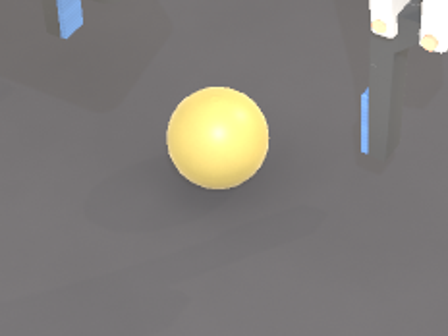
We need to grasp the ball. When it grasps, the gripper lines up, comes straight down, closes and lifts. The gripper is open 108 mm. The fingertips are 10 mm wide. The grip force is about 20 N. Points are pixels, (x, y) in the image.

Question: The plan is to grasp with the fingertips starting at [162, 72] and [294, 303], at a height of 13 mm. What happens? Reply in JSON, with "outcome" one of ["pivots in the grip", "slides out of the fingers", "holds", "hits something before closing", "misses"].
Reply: {"outcome": "holds"}
